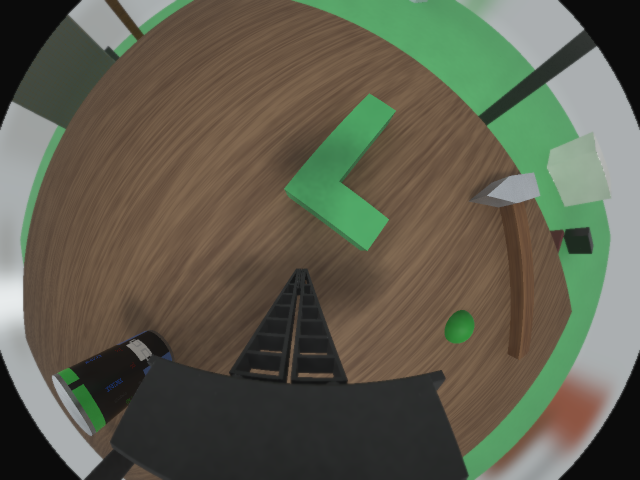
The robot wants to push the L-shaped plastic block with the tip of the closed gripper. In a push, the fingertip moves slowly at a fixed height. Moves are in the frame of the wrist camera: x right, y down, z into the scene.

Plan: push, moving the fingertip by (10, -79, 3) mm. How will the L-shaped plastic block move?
It slides, and turns clockwise by about 15° (seen from above).

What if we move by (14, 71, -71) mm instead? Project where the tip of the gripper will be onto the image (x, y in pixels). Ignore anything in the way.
(319, 411)

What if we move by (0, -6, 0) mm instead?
(301, 264)
